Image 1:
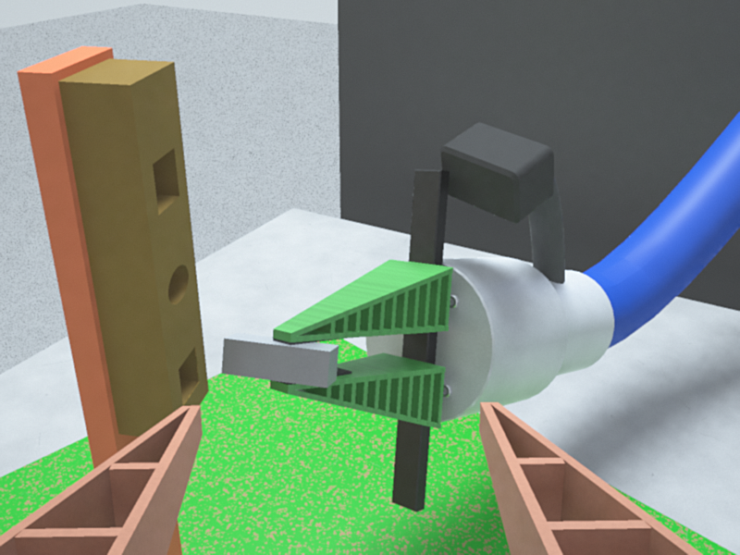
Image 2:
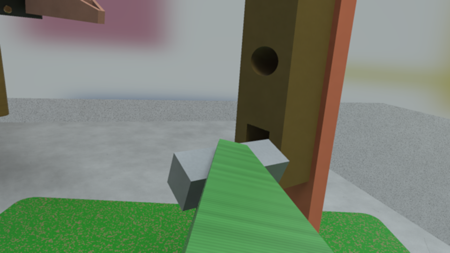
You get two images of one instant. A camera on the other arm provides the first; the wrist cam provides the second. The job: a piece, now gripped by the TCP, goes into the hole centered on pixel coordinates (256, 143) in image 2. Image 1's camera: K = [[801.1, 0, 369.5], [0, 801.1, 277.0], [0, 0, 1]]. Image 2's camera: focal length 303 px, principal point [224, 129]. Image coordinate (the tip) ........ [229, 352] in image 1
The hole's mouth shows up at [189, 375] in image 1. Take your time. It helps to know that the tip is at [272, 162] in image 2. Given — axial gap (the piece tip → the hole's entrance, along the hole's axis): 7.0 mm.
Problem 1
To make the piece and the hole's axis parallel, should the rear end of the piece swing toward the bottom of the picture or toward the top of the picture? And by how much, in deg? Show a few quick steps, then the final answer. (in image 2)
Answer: Tip at [272, 162]
30 mm back along its center line: [194, 178]
If it were straight, that would be at [196, 180]
The difference has a component of 1.8 px toward the top of the picture
At about 3.55 px/mm, that's 1.8 / 3.55 = 0.5 mm
Its rear end leans asin(0.5 / 30) = 1° that way, so its tip points toward the bottom of the picture
So: down, 1 deg

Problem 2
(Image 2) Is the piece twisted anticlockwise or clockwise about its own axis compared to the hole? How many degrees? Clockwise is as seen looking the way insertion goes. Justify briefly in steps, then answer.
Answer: Across its tip, its midline runs from [262, 152] to [282, 174]
Matched to the hole, that would run from [261, 157] to [284, 168]
So it's rolled about 22° clockwise
So: clockwise, 22 deg

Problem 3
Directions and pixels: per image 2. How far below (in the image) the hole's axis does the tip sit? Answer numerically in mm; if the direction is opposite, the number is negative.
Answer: 8.0

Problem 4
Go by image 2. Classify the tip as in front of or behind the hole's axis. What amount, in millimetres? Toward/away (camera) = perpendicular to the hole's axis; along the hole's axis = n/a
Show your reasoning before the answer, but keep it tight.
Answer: Image 2: tip at [272, 162], hole at [256, 143]
Image 1: tip at [229, 352], hole at [189, 375]
Let g be the gap along the axis, d the offset away from image 2's camera, and s the offset downward in image 2
s ≈ 8.0 mm
In image 2 it looks -4.4 mm out along the axis: 0.76 g + 0.65 d - 0.03 s = -4.4
In image 1 it looks 11.5 mm out along the axis: 0.93 g - 0.17 d + 0.32 s = 11.5
Solving: g = 7.0 mm, d = -14.5 mm
So: in front, 14.5 mm

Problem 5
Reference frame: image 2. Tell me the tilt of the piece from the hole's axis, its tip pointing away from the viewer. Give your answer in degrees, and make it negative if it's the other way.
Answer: -2
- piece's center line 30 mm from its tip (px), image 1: [318, 364]
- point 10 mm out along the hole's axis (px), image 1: [220, 379]
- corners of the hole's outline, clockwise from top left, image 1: [195, 346], [199, 381], [183, 405], [178, 369]
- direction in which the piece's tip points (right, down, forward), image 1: [-0.98, -0.10, 0.19]
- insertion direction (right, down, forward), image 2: [0.81, -0.10, 0.58]
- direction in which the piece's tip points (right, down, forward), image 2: [0.83, -0.09, 0.55]
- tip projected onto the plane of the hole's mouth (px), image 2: [286, 159]
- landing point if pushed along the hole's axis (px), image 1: [208, 350]

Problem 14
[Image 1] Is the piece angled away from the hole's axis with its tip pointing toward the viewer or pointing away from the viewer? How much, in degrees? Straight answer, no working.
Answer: away, 2 deg

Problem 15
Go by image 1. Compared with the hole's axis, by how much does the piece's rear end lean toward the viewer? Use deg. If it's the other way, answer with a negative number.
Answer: 2
